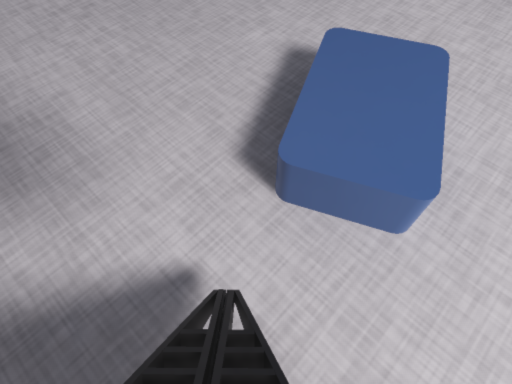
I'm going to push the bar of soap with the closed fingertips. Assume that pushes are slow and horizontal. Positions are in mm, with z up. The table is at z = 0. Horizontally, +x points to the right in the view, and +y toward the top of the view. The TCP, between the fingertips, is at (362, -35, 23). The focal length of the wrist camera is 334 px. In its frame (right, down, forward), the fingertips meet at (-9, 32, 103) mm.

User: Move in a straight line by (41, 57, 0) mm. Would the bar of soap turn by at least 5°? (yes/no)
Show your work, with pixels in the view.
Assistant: The push goes from (226, 295) to (335, 150).
In the view, it goes mostly up.
The center of mass is at (364, 119). Projected to the push's height, it's at (369, 105).
The push's line passes through the center of mass.
Pushing up, through the center of mass, slides it with almost no turn.
Answer: no
